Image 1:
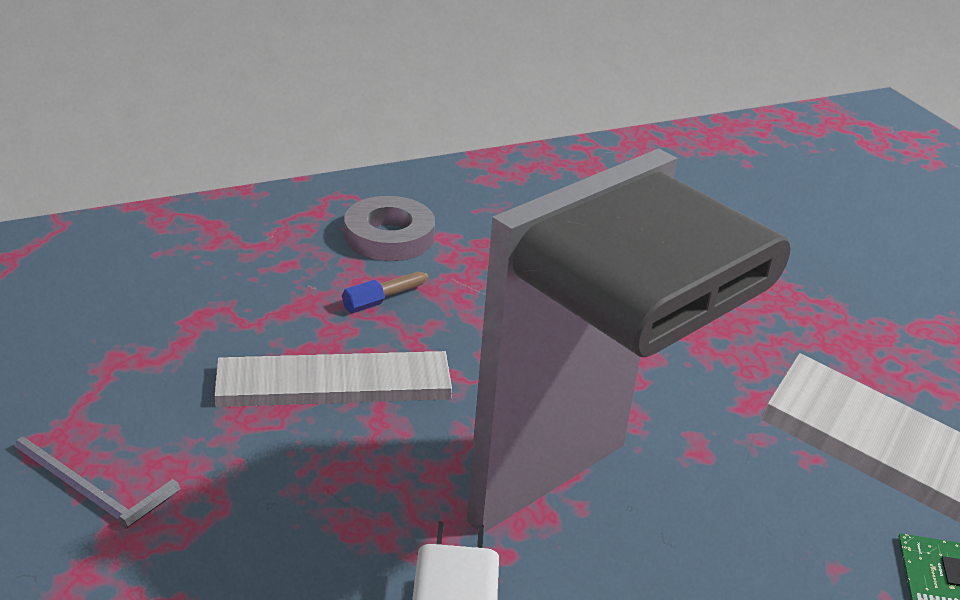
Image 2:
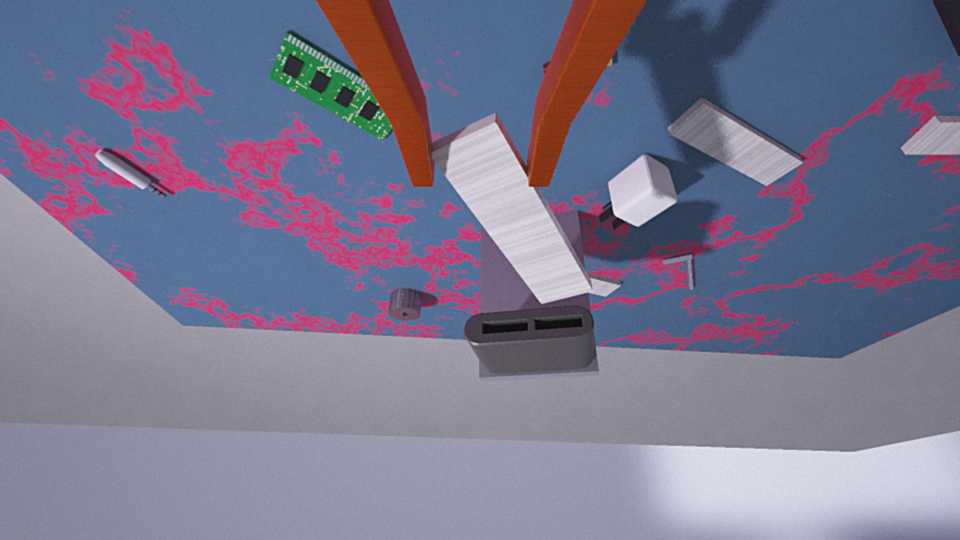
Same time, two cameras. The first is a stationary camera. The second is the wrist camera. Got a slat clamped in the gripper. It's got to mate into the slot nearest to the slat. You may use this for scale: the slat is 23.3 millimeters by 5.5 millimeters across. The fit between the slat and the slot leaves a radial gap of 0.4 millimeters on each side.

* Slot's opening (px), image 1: (680, 316)
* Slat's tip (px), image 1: (780, 385)
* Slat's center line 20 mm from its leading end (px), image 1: (856, 423)
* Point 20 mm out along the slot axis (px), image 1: (740, 353)
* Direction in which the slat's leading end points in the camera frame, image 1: [-0.84, -0.44, 0.32]
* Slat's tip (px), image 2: (566, 292)
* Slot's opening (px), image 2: (558, 322)
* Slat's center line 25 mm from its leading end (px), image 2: (544, 259)
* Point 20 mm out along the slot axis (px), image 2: (555, 304)
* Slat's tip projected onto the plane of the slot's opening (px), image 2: (569, 326)
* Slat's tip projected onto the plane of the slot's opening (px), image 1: (669, 316)
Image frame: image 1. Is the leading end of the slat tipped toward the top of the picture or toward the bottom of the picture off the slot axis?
Down
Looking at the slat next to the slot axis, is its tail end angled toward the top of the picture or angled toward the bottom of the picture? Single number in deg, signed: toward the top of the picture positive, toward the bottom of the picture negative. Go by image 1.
+5
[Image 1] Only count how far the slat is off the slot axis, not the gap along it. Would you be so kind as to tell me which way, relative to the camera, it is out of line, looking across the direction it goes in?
Toward the camera
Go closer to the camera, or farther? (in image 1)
Farther.
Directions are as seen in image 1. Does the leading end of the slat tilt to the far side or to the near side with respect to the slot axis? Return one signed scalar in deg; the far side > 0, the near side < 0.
-18
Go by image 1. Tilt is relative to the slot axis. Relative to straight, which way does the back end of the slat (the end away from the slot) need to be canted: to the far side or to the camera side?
Camera side
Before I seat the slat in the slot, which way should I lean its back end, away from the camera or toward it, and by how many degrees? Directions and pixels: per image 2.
Toward the camera, by 8 degrees.
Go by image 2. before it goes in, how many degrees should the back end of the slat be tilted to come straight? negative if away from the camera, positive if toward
+8°
